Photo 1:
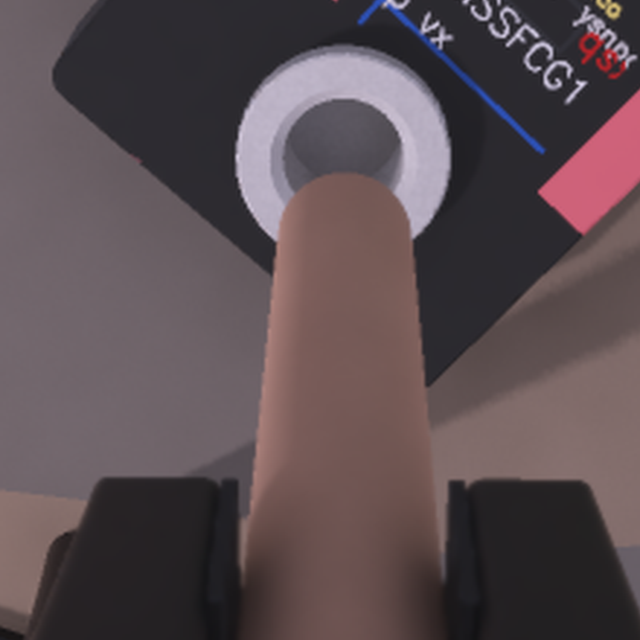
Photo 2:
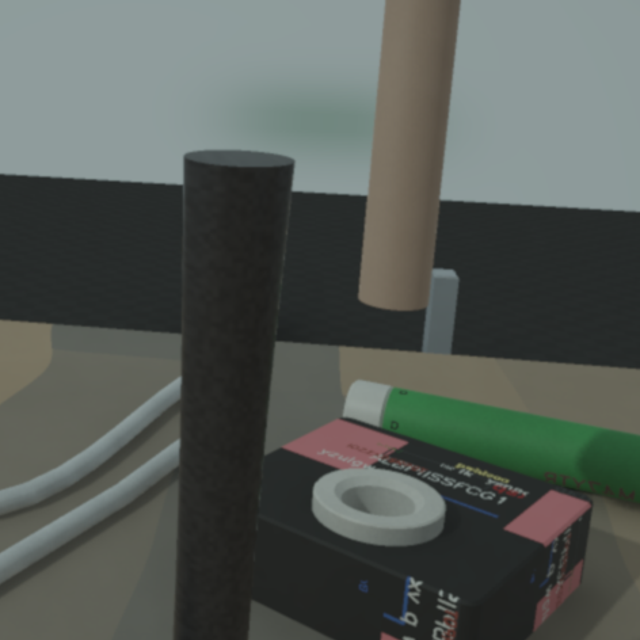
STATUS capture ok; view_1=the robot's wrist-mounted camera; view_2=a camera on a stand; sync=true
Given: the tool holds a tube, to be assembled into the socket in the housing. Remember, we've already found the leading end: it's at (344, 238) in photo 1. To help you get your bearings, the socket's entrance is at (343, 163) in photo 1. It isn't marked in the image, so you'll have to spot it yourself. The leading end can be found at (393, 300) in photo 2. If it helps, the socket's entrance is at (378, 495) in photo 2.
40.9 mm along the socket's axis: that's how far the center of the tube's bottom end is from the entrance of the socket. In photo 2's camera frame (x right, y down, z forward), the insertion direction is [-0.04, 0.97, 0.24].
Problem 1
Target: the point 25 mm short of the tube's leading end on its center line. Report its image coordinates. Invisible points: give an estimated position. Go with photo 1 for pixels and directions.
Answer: (344, 329)
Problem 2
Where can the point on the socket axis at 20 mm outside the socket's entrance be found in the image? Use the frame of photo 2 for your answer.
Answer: (387, 405)
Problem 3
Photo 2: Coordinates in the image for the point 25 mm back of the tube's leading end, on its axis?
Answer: (405, 178)
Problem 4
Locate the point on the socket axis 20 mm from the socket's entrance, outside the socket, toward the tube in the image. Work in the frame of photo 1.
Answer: (343, 215)
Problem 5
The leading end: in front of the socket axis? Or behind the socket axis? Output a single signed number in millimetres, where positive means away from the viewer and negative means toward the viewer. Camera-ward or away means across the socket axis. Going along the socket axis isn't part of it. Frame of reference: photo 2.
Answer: 4.5
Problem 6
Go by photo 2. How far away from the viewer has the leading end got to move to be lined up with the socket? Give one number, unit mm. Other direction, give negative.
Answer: -4.5
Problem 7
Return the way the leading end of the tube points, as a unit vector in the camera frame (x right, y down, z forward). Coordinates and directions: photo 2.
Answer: [-0.04, 0.97, 0.24]
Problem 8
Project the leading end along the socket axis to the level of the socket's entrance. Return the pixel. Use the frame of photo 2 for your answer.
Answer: (375, 485)
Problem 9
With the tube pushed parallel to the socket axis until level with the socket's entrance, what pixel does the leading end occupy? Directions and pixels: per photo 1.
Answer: (345, 126)
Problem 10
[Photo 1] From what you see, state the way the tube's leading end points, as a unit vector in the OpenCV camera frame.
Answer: [0.00, -0.51, 0.86]
